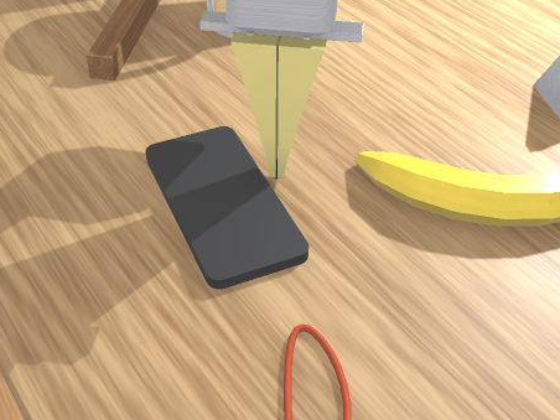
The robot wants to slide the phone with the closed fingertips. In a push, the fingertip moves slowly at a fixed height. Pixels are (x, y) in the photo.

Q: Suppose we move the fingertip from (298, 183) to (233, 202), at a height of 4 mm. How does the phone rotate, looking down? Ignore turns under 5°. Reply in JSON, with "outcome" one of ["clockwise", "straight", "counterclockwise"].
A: {"outcome": "clockwise"}
